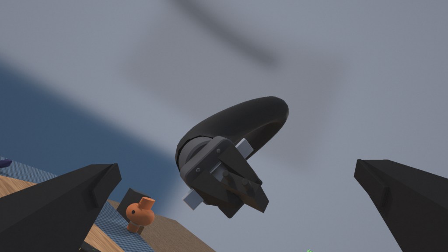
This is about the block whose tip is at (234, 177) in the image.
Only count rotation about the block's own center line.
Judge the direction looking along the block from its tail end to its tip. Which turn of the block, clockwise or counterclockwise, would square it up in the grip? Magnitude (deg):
Counterclockwise, 16°
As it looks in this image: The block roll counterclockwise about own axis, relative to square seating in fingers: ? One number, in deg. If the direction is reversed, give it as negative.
16
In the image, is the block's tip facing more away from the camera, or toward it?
Toward
